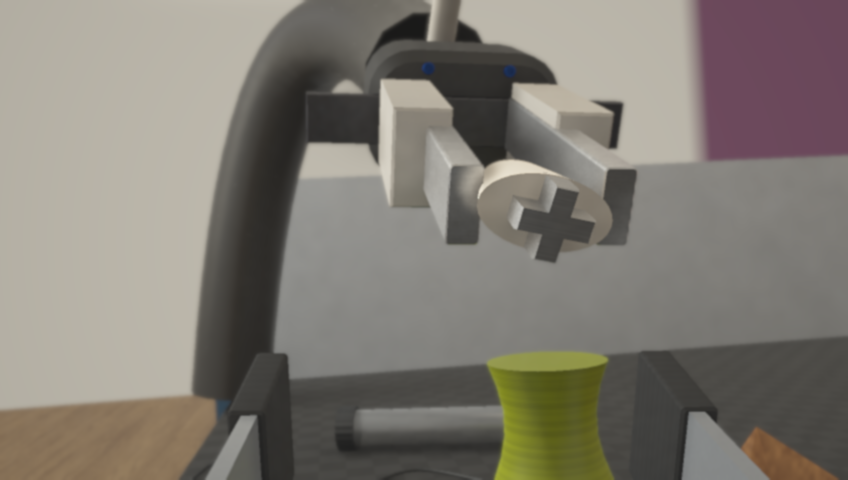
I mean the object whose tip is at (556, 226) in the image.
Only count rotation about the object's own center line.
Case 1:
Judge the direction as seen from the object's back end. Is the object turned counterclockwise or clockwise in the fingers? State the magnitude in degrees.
counterclockwise, 11°
